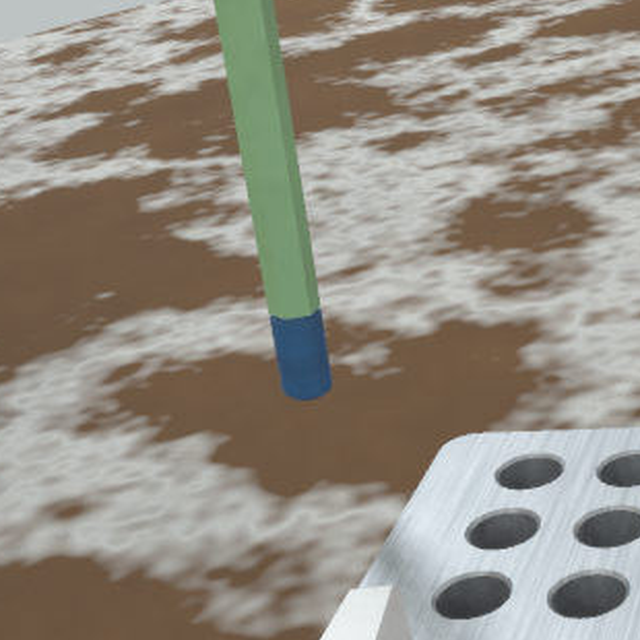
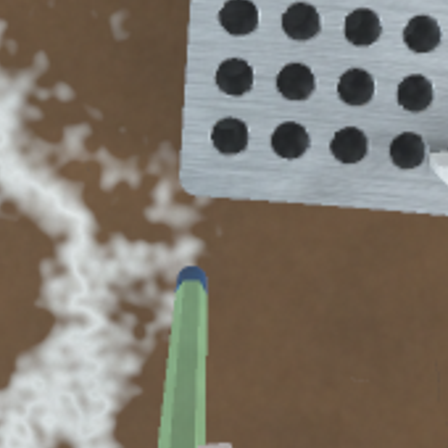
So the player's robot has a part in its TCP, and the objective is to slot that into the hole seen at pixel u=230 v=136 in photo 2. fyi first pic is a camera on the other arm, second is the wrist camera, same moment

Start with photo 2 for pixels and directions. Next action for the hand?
Swing the part's back end 6.2 degrees to the far side, pivoting on its leading end. Shift the part 12.5 mm right and 37.0 mm to the near side. Then guide it straight in.
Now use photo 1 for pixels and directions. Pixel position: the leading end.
(308, 392)
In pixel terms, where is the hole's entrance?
(529, 470)
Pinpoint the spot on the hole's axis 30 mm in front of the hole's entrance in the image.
(494, 298)
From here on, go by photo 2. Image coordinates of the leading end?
(191, 279)
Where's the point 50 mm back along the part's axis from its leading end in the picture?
(188, 335)
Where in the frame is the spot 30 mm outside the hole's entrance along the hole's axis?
(234, 164)
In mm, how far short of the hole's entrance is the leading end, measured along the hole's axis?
11.7 mm
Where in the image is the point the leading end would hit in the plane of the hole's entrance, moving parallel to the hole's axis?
(192, 264)
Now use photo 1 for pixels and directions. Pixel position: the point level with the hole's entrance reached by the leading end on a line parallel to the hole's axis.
(326, 453)
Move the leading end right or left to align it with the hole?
right
